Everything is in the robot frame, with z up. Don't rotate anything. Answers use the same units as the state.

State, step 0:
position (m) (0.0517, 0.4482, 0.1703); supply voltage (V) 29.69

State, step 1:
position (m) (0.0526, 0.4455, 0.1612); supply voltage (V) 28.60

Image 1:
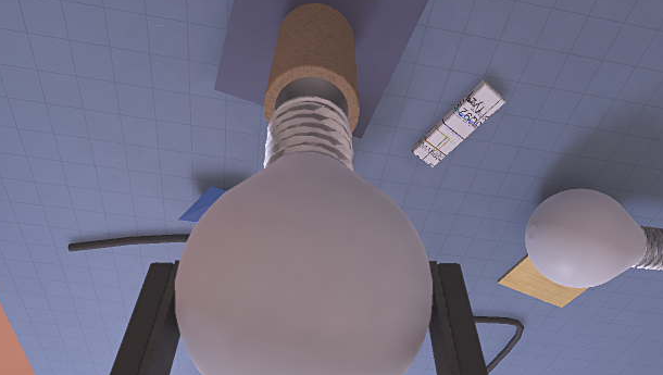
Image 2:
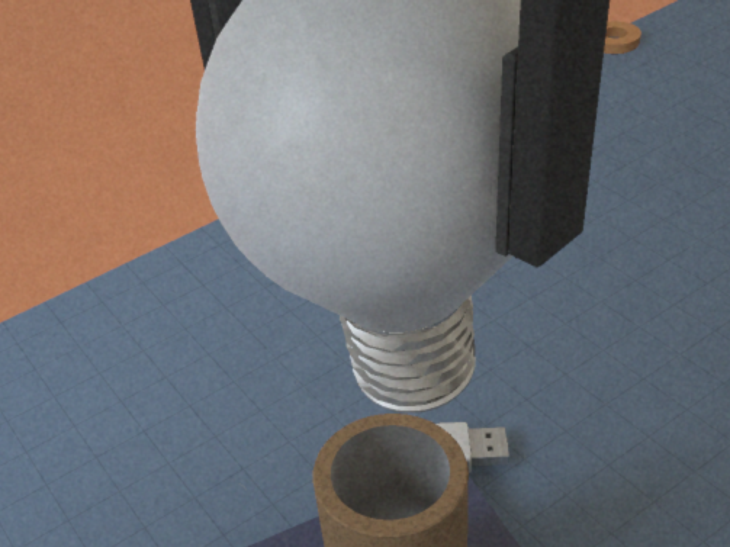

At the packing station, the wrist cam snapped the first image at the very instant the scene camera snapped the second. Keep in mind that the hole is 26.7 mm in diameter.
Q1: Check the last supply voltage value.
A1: 28.60 V
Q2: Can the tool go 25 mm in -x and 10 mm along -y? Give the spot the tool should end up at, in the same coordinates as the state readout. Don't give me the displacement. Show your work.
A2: Now at (0.0526, 0.4455, 0.1612)
Move by (-0.0250, -0.0100, 0.0000)
x: 0.0526 - 0.0250 = 0.0276
y: 0.4455 - 0.0100 = 0.4355
z: 0.1612 + 0.0000 = 0.1612
So: (0.0276, 0.4355, 0.1612)
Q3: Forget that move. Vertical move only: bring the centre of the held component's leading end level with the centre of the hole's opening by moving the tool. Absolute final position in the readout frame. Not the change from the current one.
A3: (0.0526, 0.4455, 0.1346)
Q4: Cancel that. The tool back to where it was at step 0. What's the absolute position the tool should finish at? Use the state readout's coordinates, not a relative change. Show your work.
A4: Now at (0.0526, 0.4455, 0.1612)
Move by (-0.0009, 0.0027, 0.0091)
x: 0.0526 - 0.0009 = 0.0517
y: 0.4455 + 0.0027 = 0.4482
z: 0.1612 + 0.0091 = 0.1703
So: (0.0517, 0.4482, 0.1703)
